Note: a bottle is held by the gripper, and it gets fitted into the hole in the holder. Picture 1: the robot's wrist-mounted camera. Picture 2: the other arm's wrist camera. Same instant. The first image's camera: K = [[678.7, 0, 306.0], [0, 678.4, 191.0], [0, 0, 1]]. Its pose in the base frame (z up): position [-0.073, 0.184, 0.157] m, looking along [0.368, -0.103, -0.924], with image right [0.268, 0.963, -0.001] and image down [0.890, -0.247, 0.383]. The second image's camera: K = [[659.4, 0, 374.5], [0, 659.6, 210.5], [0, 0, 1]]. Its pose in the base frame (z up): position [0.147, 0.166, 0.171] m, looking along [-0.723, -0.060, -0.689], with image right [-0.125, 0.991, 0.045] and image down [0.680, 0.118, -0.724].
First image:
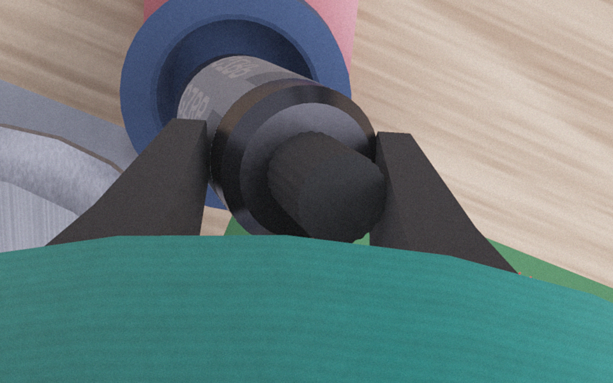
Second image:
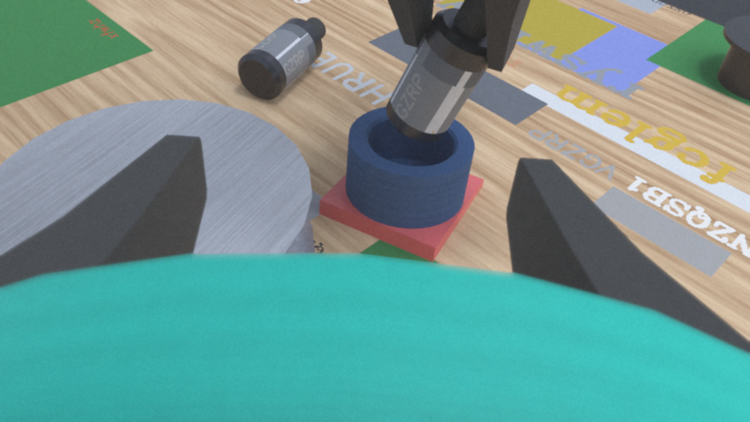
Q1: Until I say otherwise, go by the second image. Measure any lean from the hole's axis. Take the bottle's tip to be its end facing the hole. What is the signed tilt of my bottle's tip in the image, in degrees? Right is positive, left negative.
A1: -19°
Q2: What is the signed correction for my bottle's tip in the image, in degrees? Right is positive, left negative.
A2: 19°
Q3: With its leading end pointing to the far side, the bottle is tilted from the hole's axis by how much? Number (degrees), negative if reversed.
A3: +5
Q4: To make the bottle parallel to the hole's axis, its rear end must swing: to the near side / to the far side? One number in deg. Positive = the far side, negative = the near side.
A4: +5
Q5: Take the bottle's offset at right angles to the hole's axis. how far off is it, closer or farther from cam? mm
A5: closer, 0.8 mm
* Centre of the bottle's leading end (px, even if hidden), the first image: [232, 113]
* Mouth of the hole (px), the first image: [235, 102]
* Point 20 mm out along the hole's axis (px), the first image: [224, 125]
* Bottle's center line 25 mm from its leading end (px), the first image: [272, 144]
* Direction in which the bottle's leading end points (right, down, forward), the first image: [-0.34, -0.29, 0.89]
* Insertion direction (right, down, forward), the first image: [-0.01, -0.32, 0.95]
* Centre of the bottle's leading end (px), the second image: [413, 122]
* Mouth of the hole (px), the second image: [411, 138]
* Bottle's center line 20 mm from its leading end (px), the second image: [439, 79]
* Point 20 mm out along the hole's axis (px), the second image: [418, 89]
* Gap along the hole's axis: 7.1 mm
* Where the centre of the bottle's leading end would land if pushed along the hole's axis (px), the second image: [411, 139]
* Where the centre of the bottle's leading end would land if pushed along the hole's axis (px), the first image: [235, 106]
